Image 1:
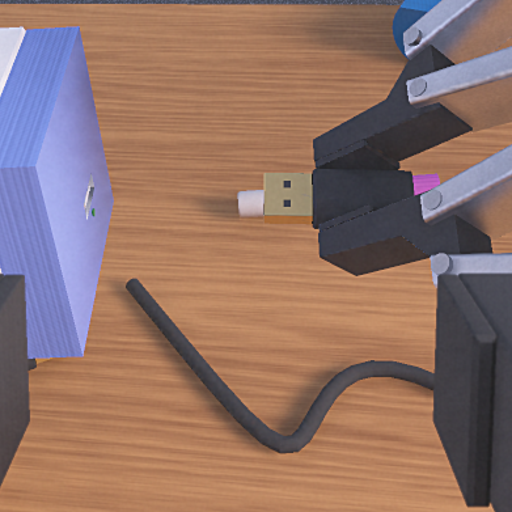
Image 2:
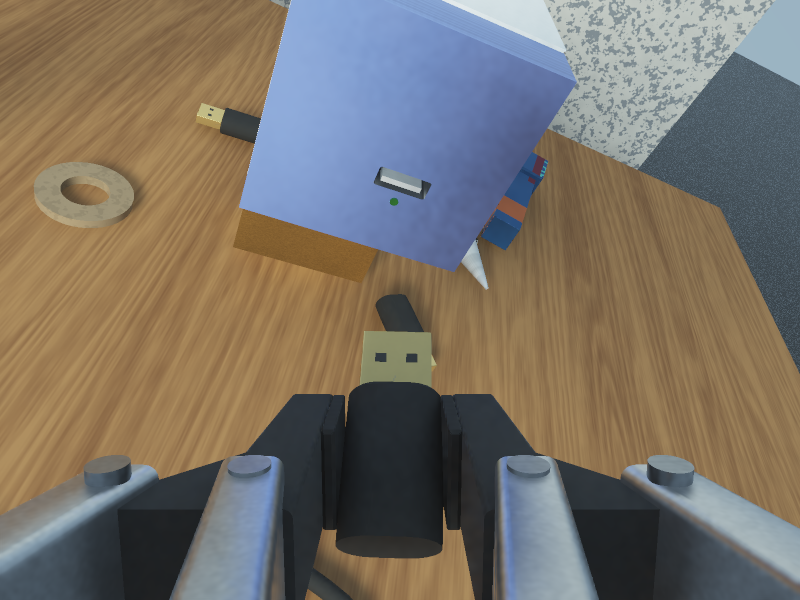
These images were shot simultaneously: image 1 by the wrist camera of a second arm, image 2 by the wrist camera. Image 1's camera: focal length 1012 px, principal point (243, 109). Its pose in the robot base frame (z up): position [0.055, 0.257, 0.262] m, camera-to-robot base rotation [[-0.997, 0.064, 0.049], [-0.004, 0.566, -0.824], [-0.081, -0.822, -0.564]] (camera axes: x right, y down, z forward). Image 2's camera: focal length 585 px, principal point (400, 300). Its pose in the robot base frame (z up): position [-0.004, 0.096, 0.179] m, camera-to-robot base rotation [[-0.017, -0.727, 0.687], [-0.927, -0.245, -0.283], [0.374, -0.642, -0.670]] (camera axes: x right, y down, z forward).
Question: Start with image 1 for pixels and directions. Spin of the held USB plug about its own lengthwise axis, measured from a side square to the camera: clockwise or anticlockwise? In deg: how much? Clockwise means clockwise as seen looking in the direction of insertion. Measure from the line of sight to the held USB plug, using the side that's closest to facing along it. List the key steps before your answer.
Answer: Across its tip, its midline runs from (263, 219) to (263, 176)
Square to the camera, that would run from (263, 222) to (264, 173)
So it's rolled about 29° clockwise
Answer: Clockwise, 29°
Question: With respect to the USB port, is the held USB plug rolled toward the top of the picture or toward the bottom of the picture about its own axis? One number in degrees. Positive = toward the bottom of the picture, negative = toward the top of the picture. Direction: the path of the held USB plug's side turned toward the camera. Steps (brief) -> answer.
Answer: Across its tip, its midline runs from (263, 219) to (263, 176)
Matched to the USB port, that would run from (263, 213) to (263, 182)
So it's rolled about 22° toward the bottom of the picture
Answer: 22
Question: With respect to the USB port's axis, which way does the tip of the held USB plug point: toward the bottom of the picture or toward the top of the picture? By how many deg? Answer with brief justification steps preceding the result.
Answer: Tip at (263, 197)
30 mm back along its center line: (386, 199)
If it were straight, that would be at (386, 191)
The difference has a component of 8.1 px toward the bottom of the picture
At about 4.12 px/mm, that's 8.1 / 4.12 = 2.0 mm
Its back end leans asin(2.0 / 30) = 4° that way, so its tip points toward the top of the picture
Answer: Up, 4°
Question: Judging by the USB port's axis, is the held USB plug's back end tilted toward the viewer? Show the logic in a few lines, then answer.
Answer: If it were straight, the held USB plug would be seen about 87° from end-on
It's seen about 90° from end-on
Its back end leans 90 - 87 = 3° away from the viewer, so its tip points toward the viewer
Answer: No
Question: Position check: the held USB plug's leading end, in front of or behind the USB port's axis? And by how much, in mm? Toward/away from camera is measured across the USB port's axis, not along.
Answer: Behind, 2.4 mm
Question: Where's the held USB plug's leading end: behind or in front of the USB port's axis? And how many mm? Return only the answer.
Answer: Behind, 2.4 mm
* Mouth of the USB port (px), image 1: (89, 196)
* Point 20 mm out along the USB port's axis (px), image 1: (170, 192)
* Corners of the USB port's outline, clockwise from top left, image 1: (91, 172), (94, 187), (87, 220), (83, 204)
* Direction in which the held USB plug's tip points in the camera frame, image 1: [-1.00, -0.02, 0.01]
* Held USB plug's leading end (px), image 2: (397, 338)
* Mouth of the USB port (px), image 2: (402, 183)
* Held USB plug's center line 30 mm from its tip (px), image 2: (390, 504)
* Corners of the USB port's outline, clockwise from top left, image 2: (380, 166), (432, 183), (423, 200), (372, 183)
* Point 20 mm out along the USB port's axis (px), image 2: (402, 241)
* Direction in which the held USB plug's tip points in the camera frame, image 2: [0.03, -0.77, 0.63]
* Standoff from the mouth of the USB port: 42.7 mm
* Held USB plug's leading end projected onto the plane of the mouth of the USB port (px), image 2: (398, 195)
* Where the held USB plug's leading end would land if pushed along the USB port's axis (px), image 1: (91, 206)
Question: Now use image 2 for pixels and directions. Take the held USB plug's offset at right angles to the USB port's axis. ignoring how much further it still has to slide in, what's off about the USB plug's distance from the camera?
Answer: it's too far
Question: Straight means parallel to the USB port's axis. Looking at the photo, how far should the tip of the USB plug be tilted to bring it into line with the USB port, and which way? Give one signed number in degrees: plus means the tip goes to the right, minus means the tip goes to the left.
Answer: -2°
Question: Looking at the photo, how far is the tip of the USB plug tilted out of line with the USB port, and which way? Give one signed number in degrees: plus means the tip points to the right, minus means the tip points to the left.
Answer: 2°
